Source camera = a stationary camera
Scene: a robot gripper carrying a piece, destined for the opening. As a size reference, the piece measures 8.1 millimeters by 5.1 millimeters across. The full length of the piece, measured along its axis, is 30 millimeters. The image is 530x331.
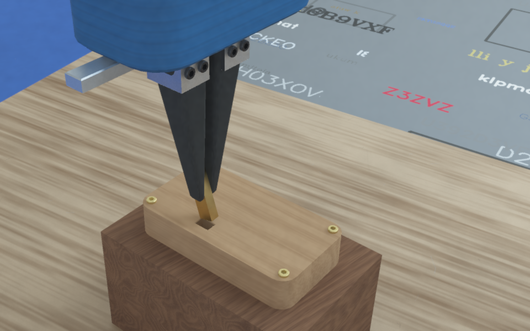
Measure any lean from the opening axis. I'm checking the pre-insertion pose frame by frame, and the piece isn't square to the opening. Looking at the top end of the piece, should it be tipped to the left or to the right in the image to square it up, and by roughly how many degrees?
To the right, about 13°
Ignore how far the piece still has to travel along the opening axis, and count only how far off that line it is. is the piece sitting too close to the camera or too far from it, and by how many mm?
too far from the camera, 2.9 mm
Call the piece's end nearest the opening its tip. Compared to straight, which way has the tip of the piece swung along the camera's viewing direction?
Toward the camera
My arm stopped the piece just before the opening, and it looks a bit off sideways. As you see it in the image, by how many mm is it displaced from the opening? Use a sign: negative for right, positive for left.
-2.3 mm
